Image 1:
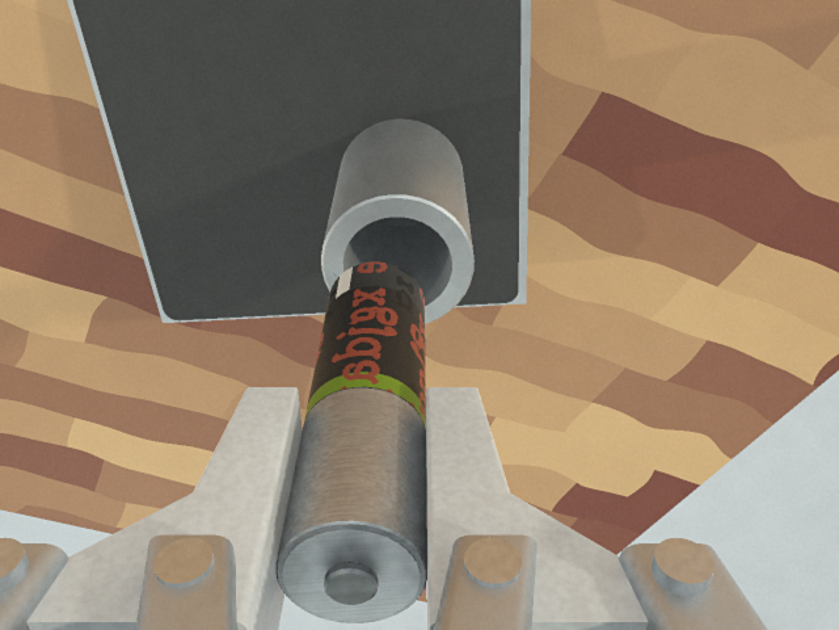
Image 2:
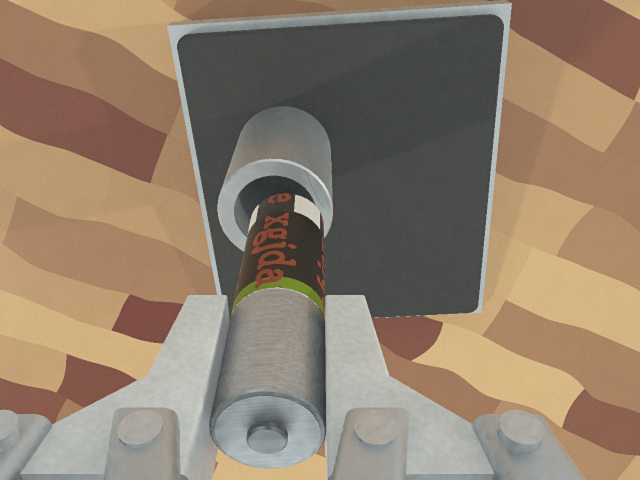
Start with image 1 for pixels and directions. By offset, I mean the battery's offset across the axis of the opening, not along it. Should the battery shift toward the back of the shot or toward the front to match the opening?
Toward the front

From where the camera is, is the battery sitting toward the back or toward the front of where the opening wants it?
back

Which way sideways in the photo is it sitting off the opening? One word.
left
